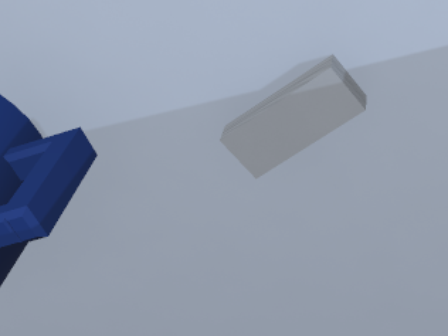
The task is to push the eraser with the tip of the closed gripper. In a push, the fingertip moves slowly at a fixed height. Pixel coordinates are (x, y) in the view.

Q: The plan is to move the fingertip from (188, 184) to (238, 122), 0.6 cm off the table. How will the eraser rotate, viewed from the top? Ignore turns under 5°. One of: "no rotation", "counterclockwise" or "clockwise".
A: clockwise
